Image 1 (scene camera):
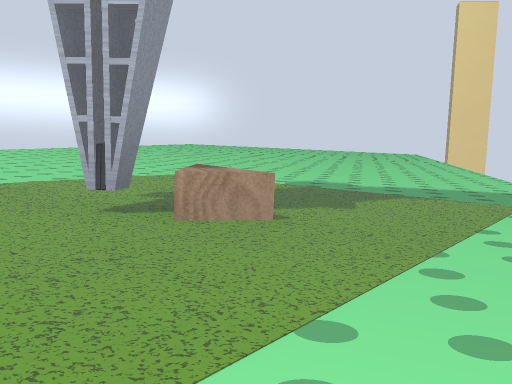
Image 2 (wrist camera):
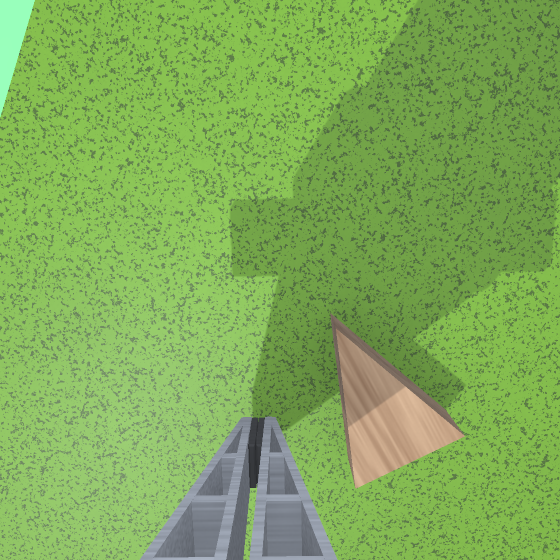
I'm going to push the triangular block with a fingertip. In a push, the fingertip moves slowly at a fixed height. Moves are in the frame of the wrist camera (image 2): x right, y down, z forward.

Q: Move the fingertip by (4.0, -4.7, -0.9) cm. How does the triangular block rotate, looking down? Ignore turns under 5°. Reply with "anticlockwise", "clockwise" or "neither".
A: clockwise
